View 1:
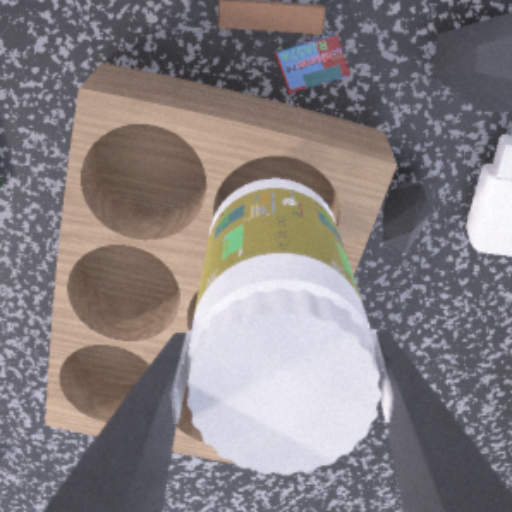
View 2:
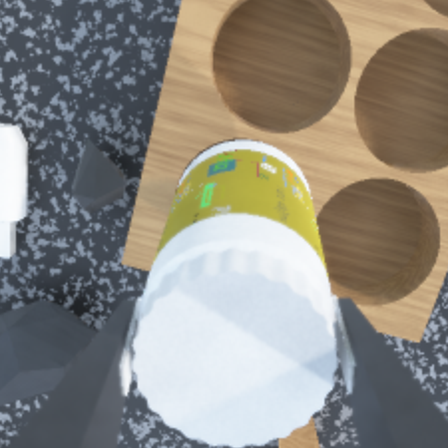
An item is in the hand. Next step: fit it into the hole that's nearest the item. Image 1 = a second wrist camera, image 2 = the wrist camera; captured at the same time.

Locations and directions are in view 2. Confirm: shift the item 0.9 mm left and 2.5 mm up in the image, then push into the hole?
Not yet. That move goes the wrong way. Swing the item's tail end 9 deg up in the image, pivoting on its leading end. Shift the item 0.9 mm left and 2.5 mm down in the image. Then guide it straight in.
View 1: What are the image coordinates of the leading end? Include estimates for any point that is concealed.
(273, 239)
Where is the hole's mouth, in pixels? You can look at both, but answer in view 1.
(276, 214)
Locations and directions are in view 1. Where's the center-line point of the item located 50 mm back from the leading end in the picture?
(277, 297)
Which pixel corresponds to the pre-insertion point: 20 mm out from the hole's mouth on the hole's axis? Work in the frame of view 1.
(276, 240)
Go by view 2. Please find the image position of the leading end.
(243, 206)
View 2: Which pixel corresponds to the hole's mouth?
(240, 206)
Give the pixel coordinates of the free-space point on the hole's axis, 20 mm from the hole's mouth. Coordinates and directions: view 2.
(240, 216)
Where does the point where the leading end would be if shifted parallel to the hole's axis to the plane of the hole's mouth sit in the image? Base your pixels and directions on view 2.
(242, 200)
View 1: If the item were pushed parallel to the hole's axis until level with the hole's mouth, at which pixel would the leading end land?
(274, 220)
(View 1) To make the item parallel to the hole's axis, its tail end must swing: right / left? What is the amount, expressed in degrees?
left, 2 deg
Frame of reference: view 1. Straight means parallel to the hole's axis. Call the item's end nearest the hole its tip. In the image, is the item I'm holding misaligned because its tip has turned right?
No
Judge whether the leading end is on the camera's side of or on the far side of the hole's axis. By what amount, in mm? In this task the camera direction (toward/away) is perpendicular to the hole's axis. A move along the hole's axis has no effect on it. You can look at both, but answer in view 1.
far side, 2.5 mm
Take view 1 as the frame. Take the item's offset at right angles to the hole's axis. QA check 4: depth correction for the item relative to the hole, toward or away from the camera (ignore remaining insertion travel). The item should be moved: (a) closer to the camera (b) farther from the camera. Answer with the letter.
a
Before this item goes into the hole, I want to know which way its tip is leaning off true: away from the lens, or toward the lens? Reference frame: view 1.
Away from the lens
